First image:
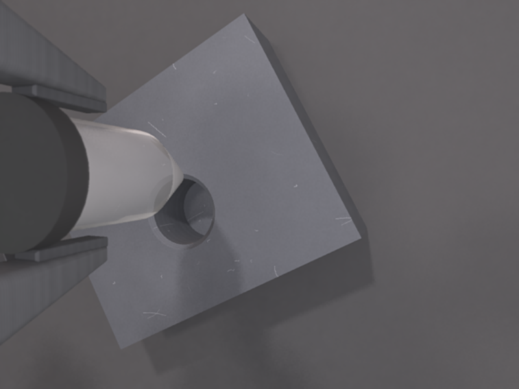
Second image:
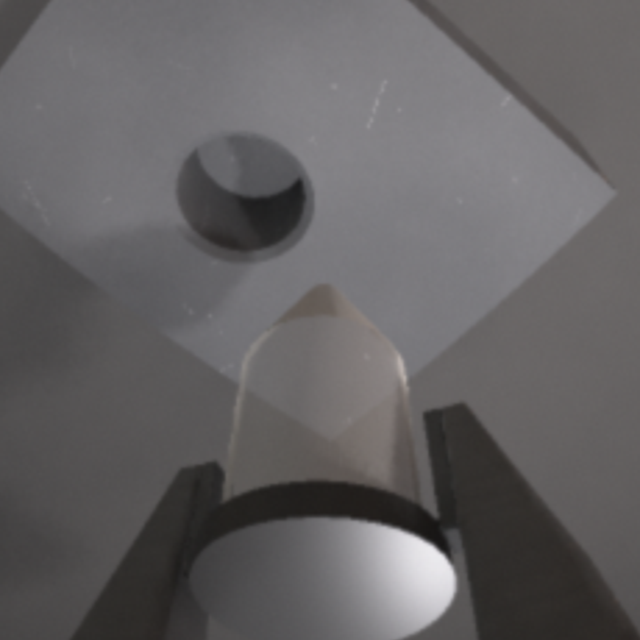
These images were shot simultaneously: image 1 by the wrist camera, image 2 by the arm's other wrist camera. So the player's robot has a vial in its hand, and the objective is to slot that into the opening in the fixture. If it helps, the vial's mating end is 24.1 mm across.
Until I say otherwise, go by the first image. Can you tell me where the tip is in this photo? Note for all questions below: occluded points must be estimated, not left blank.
(175, 176)
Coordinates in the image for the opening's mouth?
(180, 211)
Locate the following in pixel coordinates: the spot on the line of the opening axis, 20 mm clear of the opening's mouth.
(150, 216)
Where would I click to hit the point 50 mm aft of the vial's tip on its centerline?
(47, 174)
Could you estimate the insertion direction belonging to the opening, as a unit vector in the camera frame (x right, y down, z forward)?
[0.32, -0.05, 0.95]
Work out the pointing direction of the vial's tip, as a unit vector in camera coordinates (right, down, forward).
[0.32, -0.05, 0.95]
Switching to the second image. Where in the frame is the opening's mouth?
(239, 199)
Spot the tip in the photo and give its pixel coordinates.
(324, 298)
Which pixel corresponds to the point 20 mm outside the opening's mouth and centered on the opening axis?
(226, 252)
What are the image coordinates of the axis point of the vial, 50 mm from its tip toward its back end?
(322, 527)
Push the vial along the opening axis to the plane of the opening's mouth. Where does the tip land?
(325, 229)
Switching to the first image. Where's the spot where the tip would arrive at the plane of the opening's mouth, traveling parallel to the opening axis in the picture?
(207, 176)
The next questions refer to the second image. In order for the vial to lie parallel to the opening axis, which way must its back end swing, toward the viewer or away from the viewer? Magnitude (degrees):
0.0°
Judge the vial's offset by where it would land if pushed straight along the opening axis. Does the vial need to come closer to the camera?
Yes.
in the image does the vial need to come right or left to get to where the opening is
left
